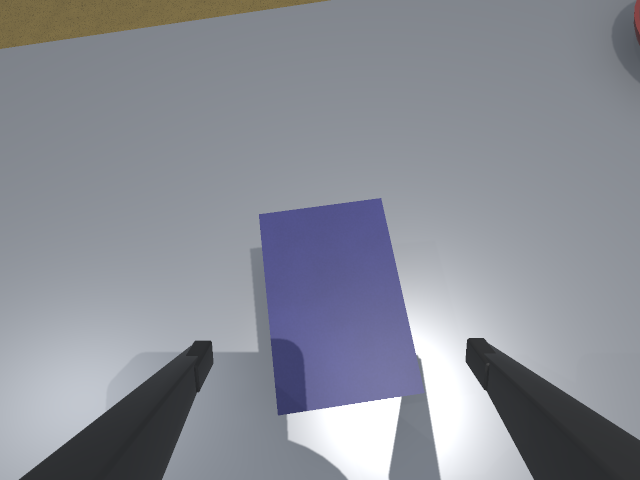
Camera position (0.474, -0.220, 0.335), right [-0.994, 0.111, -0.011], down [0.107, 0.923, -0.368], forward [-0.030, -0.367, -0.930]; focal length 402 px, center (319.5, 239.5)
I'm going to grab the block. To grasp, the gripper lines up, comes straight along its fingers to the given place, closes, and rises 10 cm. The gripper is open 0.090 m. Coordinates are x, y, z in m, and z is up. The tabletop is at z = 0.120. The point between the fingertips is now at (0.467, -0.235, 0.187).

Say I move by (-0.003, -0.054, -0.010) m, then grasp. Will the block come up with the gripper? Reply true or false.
true

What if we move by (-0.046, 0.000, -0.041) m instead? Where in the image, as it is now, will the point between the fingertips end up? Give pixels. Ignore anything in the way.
(436, 349)

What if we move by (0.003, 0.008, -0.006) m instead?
(332, 375)
